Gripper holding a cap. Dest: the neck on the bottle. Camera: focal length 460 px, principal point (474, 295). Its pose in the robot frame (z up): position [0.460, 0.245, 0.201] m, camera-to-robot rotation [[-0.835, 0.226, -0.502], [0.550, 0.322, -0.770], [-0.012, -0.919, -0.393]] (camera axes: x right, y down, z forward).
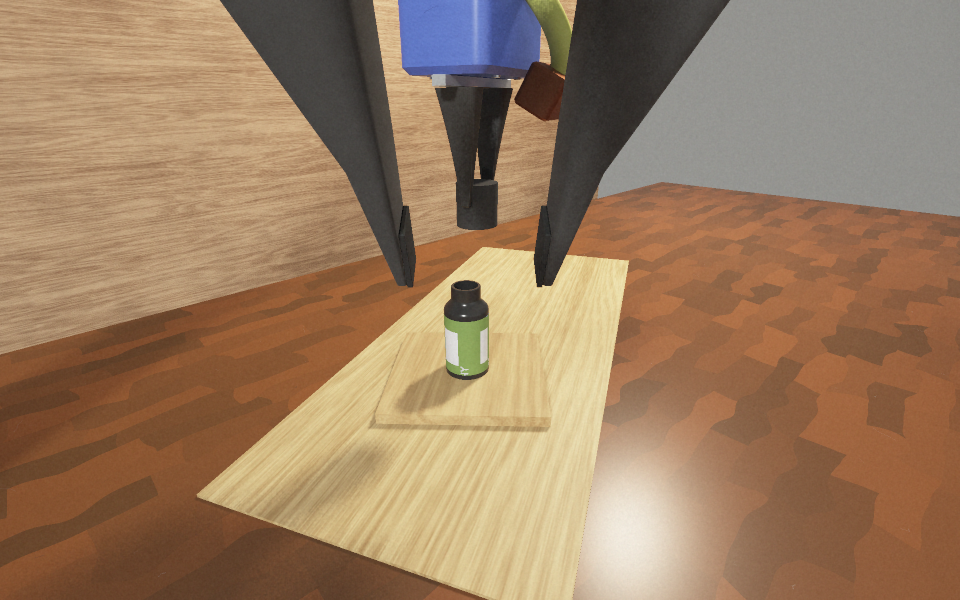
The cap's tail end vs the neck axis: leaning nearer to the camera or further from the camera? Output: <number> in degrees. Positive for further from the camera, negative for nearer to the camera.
0

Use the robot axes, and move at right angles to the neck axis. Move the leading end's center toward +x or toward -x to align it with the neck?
+x

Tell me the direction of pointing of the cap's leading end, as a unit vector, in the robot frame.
[0.00, 0.00, -1.00]

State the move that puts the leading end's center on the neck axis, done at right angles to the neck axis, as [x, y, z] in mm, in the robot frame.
[6.0, -6.7, 0.0]

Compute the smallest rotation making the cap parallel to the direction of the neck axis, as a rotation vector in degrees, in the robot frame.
[0, 0, 0]

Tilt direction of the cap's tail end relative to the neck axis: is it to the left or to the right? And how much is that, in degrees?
0°
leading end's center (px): (477, 224)
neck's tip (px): (465, 285)
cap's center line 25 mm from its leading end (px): (476, 187)
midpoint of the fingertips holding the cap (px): (477, 202)
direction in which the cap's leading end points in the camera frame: [0.01, 0.92, 0.39]
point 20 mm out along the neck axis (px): (465, 258)
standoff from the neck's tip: 44.8 mm
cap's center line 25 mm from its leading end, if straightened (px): (476, 187)
